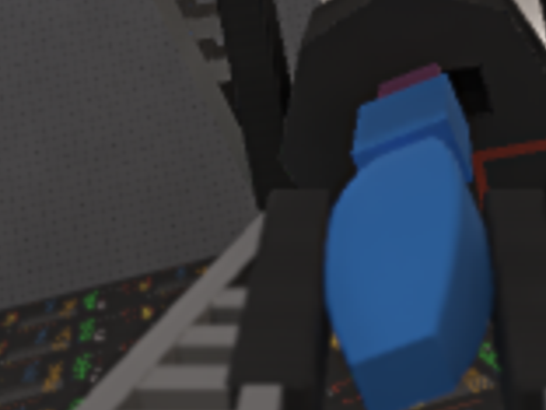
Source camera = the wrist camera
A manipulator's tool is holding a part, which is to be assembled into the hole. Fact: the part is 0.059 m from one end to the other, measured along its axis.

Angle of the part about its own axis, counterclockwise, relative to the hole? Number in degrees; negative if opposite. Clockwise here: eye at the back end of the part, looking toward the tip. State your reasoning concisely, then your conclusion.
Across its tip, its midline runs from [386, 101] to [443, 78]
Matched to the hole, that would run from [385, 95] to [445, 84]
So it's rolled about 11° counterclockwise
=> +11
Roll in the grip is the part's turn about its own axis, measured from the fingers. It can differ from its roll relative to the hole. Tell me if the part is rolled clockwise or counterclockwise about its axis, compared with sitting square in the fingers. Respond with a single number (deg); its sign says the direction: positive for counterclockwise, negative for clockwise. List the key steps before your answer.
Across its tip, its midline runs from [386, 101] to [443, 78]
Square in the fingers, that would run from [384, 89] to [446, 90]
So it's rolled about 21° counterclockwise
=> +21
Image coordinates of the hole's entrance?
[450, 96]
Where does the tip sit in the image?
[415, 90]
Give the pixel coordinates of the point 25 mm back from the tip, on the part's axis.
[411, 178]
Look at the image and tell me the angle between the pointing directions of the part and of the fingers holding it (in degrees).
2
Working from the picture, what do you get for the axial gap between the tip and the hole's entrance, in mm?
0.7
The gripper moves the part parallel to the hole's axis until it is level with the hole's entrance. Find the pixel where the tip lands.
[415, 88]
